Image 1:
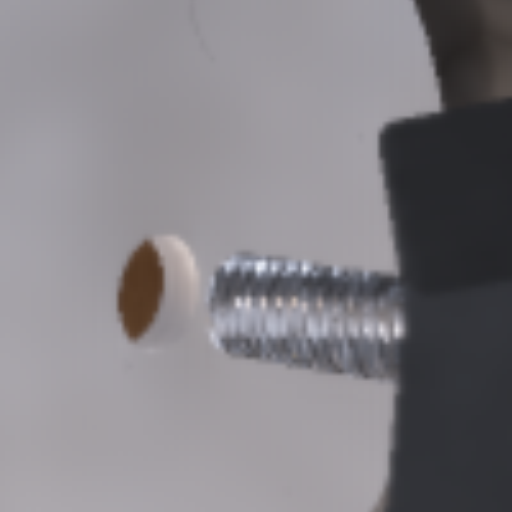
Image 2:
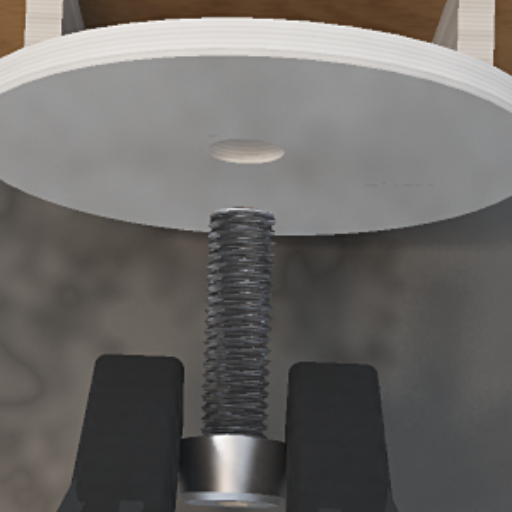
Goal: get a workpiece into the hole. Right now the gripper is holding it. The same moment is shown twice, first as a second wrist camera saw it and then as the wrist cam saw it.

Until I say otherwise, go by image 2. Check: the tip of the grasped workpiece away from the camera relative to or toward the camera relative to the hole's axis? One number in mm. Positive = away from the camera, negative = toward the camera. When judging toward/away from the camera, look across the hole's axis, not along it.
0

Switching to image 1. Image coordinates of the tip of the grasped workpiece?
(236, 303)

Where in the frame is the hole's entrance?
(158, 293)

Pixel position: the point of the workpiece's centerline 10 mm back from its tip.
(379, 327)

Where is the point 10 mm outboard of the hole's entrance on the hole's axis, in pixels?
(293, 315)

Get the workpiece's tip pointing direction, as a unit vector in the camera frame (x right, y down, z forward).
[-0.66, -0.07, 0.75]

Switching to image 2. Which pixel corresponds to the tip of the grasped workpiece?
(242, 215)

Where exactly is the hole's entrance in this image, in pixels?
(244, 151)

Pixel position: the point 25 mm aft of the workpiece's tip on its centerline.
(231, 498)

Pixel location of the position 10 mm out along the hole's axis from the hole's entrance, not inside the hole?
(240, 262)

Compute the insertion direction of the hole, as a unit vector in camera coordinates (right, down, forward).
[0.04, -0.99, 0.09]

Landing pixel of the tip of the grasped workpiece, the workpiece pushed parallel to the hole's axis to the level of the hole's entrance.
(245, 152)

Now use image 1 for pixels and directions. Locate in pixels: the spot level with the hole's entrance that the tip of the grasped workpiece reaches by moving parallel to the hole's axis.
(160, 291)
